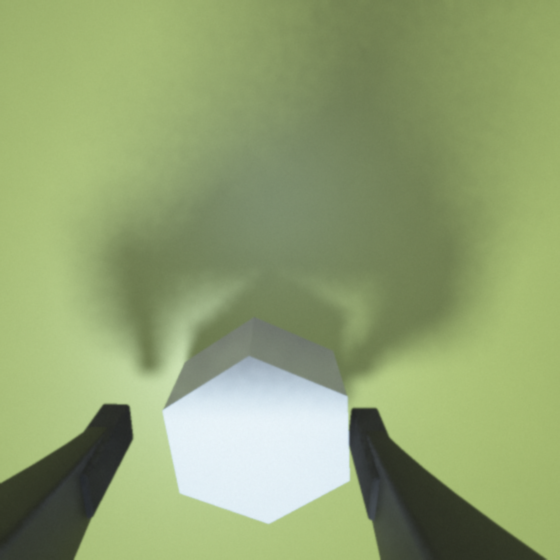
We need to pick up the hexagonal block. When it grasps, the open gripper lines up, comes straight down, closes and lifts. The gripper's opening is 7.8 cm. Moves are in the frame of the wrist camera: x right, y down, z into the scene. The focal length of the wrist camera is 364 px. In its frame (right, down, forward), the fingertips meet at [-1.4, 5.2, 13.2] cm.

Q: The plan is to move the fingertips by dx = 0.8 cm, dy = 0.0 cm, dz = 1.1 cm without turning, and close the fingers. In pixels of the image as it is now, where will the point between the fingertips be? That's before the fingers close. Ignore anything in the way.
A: [264, 412]

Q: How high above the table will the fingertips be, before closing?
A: 1.4 cm

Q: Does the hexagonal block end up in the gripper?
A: Yes

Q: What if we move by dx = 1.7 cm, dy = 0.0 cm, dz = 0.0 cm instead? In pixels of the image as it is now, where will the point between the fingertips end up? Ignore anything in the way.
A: [287, 423]
